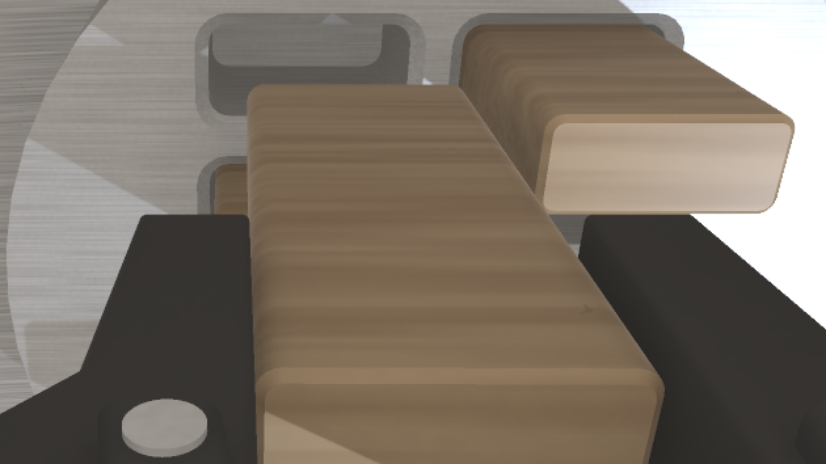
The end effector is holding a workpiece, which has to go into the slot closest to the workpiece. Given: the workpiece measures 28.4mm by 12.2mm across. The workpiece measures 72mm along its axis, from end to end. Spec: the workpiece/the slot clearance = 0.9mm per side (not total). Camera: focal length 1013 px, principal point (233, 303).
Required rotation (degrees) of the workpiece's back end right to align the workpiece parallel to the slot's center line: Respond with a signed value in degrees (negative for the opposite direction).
0.4
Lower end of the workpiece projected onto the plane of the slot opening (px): (339, 86)
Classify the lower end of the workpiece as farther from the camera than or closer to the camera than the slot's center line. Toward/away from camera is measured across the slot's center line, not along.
Farther
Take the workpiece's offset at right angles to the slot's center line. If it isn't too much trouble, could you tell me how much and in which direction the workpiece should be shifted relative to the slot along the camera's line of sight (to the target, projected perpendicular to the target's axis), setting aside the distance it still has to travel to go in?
3 mm toward the camera
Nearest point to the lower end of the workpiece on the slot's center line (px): (319, 114)
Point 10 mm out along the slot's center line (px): (313, 93)
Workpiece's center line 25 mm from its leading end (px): (376, 198)
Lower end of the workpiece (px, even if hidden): (354, 128)
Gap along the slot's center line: 20 mm
